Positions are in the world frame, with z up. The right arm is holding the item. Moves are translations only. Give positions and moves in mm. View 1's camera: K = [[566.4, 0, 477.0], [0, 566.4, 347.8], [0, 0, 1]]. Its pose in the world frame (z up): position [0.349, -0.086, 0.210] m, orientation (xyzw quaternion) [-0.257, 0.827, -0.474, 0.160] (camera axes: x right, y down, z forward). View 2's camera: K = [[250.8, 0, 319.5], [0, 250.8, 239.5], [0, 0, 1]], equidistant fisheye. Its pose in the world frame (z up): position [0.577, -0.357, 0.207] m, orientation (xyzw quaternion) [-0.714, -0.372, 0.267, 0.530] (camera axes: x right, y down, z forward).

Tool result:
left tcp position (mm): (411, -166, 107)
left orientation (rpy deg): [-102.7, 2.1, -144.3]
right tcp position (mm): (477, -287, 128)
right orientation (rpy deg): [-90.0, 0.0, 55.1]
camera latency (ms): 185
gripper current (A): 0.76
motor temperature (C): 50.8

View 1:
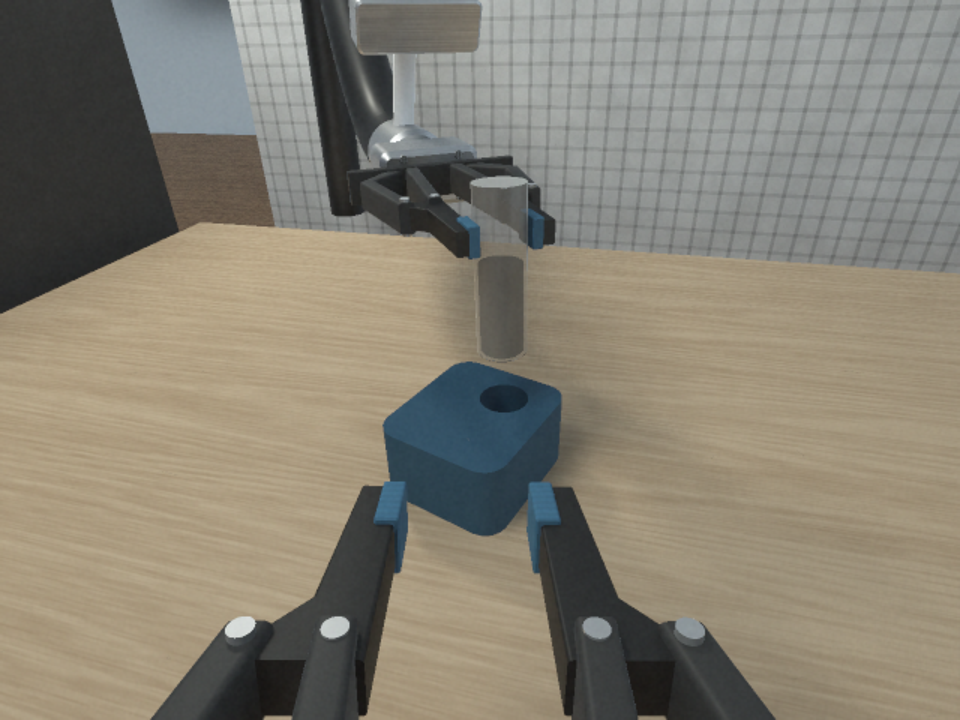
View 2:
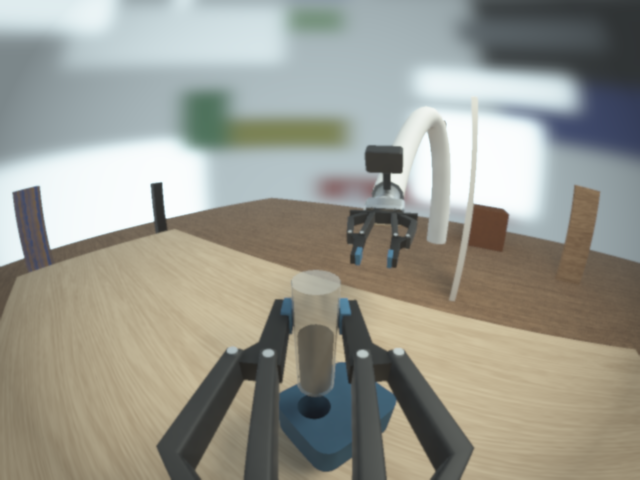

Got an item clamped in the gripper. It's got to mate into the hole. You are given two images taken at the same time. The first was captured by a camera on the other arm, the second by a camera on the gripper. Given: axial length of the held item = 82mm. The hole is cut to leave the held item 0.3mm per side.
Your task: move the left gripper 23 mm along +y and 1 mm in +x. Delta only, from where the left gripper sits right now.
(1, 23, 0)
